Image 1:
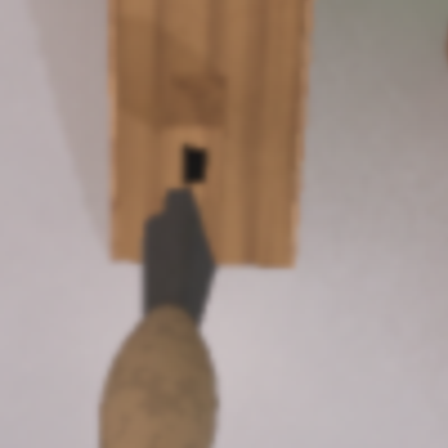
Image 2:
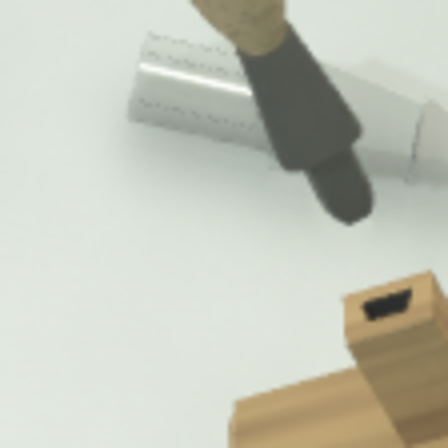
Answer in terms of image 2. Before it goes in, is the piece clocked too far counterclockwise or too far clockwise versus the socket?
counterclockwise
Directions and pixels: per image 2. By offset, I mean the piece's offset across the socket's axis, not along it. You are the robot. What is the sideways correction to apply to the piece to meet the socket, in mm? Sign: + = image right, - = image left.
-3 mm
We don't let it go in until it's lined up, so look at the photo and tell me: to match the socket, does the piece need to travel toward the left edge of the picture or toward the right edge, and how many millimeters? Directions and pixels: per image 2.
Toward the left edge, 3 mm
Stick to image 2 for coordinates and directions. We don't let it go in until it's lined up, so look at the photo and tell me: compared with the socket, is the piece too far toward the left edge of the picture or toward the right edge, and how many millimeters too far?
Toward the right edge, 3 mm
